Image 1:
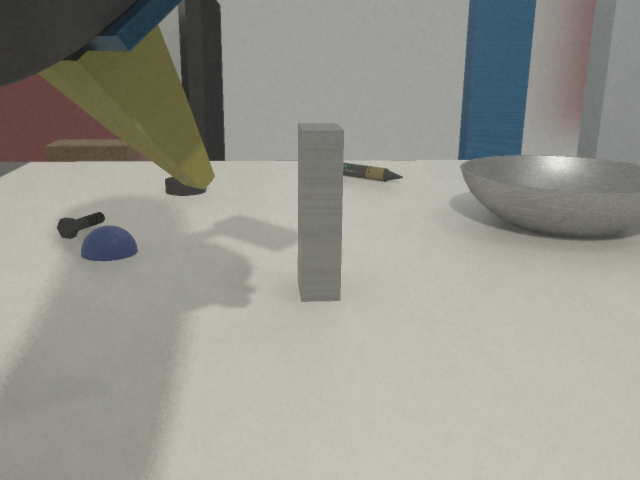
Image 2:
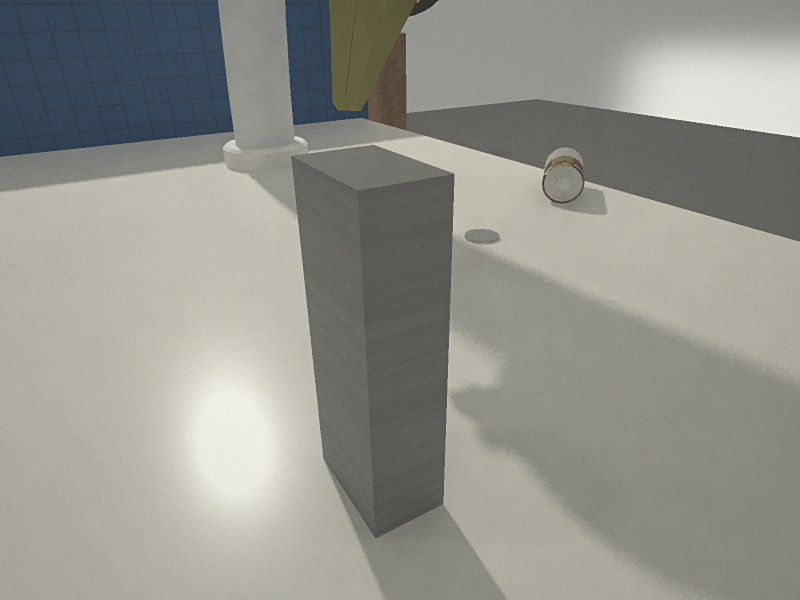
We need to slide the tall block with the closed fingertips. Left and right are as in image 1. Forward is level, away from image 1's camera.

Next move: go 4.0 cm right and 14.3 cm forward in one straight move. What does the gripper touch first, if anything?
The tall block
